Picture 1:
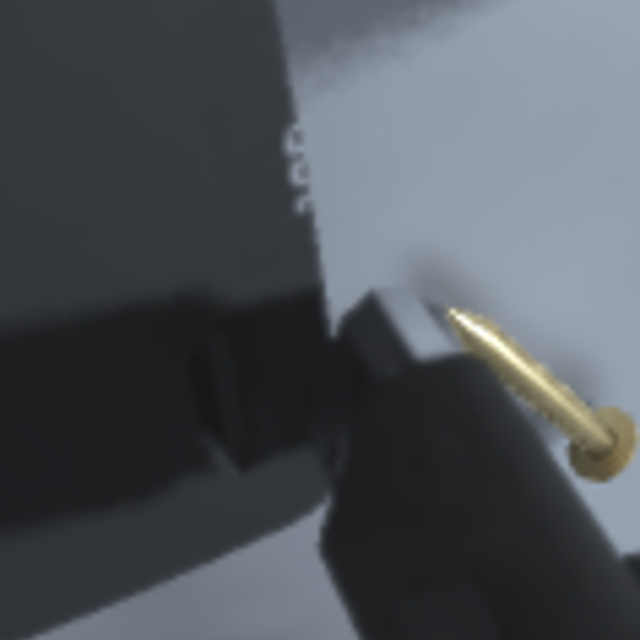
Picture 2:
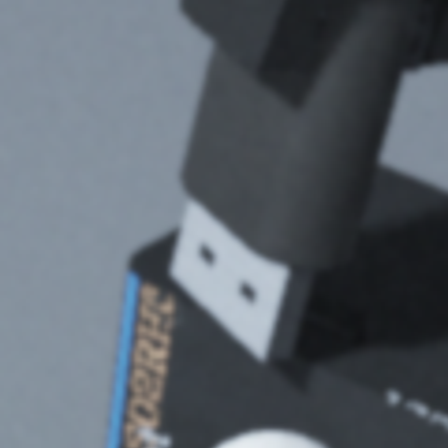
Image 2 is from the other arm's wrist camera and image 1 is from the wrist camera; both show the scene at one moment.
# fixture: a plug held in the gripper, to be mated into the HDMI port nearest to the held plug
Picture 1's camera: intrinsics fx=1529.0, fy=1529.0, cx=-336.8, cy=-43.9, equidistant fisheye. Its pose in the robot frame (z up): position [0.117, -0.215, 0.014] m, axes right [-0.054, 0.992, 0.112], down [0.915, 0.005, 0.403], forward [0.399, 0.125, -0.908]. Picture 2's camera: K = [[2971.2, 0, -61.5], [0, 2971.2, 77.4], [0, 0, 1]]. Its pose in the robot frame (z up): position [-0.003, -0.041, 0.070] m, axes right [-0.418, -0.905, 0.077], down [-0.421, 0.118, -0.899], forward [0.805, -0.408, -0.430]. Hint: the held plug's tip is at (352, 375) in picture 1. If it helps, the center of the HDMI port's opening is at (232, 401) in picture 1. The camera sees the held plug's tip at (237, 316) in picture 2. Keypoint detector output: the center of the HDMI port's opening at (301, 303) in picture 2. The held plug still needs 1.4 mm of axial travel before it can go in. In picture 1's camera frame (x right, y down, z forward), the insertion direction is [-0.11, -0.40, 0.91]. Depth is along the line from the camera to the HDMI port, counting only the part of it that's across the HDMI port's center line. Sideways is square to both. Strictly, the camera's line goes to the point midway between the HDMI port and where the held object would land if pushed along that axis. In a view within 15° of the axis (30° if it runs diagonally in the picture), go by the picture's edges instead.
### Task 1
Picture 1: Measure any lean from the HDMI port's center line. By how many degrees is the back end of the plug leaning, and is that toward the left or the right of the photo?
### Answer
4°, toward the left.

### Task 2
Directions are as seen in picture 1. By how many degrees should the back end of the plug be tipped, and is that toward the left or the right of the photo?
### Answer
4°, toward the right.

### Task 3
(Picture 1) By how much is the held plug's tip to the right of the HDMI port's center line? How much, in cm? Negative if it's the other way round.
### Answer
+0.73

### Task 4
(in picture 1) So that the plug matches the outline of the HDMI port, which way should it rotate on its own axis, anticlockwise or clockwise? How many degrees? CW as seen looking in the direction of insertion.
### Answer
22° anticlockwise

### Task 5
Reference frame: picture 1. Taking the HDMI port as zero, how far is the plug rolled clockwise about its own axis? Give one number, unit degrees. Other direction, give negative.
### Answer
+22

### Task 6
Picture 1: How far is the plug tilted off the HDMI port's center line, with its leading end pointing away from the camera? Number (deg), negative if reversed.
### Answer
+5
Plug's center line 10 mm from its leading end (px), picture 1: (409, 473)
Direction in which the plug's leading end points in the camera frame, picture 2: [-0.19, 0.90, 0.40]
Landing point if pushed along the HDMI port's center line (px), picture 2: (235, 331)
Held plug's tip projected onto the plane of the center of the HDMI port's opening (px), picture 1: (342, 362)
